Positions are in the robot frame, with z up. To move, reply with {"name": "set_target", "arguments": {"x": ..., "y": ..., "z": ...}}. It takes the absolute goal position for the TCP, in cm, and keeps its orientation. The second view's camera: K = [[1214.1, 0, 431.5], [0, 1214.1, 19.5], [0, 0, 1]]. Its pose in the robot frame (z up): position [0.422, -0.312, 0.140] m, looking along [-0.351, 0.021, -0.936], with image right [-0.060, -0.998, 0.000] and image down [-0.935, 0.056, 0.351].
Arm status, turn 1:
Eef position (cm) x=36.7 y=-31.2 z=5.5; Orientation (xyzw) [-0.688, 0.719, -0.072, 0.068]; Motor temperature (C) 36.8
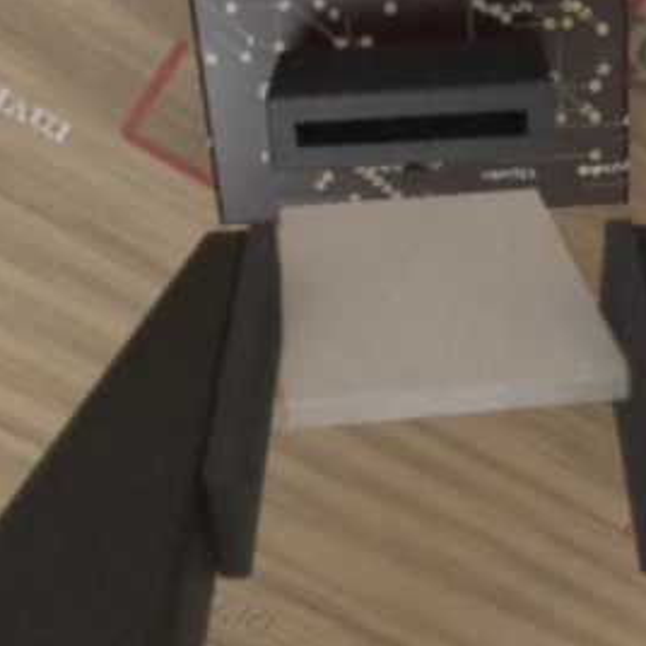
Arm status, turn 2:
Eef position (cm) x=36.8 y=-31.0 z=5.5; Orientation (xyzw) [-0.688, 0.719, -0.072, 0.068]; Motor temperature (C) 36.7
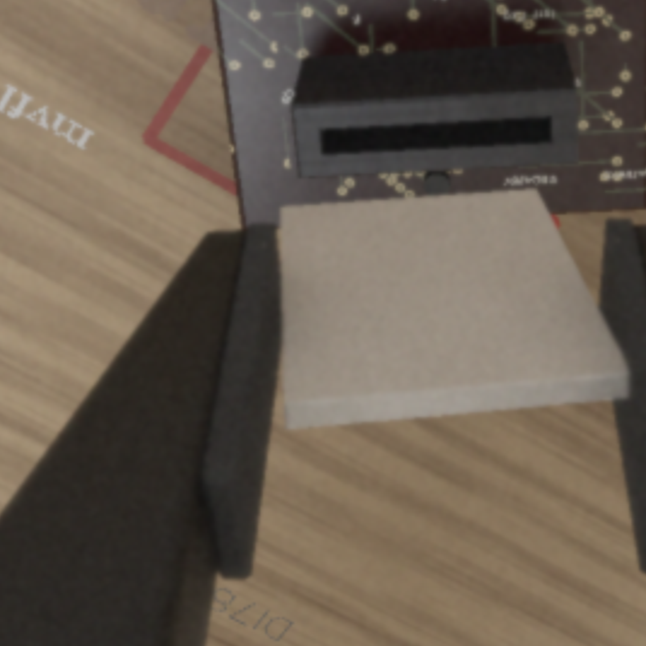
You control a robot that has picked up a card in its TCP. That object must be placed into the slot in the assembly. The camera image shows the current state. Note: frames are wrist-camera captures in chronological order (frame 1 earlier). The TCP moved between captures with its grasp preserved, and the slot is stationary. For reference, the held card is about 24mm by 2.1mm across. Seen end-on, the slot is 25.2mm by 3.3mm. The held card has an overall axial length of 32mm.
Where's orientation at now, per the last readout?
[-0.688, 0.719, -0.072, 0.068]
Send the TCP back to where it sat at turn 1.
{"name": "set_target", "arguments": {"x": 36.7, "y": -31.2, "z": 5.5}}
